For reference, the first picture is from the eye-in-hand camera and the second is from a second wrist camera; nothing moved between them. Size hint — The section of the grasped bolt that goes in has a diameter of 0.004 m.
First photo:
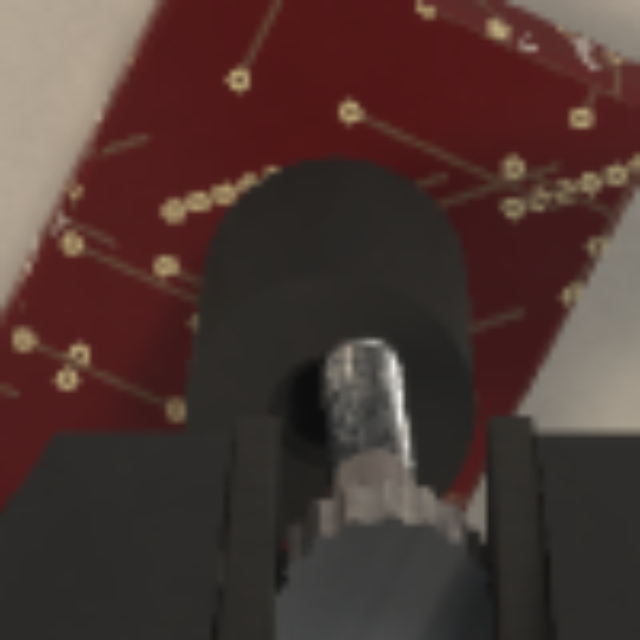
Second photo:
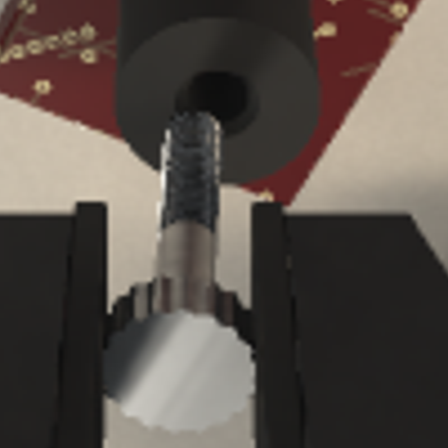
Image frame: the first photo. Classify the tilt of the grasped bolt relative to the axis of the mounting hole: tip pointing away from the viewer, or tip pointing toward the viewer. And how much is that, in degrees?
0 deg

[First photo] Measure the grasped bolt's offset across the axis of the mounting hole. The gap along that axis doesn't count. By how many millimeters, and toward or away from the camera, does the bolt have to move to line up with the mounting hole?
2 mm away from the camera.

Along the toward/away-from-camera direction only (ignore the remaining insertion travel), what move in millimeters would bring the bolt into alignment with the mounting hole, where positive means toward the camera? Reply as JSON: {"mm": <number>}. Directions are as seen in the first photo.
{"mm": -2}

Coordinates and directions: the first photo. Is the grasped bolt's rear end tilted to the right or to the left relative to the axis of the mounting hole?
Right

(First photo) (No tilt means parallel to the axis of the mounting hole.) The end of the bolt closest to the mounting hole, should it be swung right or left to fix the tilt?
It should be swung right.

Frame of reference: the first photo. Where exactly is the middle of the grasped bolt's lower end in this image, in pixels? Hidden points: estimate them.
(362, 373)

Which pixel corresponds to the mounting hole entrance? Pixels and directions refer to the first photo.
(330, 412)

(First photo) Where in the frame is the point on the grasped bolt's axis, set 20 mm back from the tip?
(383, 605)

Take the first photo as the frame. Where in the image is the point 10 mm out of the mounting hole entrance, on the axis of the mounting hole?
(325, 522)

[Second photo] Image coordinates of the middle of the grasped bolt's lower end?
(194, 131)

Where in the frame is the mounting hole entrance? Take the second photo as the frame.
(217, 103)

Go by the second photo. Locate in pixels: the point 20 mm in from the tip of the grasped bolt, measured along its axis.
(179, 354)

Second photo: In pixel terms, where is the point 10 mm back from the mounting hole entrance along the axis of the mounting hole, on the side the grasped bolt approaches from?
(220, 205)

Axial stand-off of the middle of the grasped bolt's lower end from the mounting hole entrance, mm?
0 mm

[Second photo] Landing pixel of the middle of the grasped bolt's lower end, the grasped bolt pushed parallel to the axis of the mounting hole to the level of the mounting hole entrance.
(194, 129)

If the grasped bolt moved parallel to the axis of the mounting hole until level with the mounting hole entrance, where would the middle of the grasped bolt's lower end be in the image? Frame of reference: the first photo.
(362, 370)

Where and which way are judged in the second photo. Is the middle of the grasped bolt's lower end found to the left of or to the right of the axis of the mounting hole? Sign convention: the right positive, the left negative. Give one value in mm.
-2

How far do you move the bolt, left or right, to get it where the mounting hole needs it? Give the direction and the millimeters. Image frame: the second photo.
2 mm right
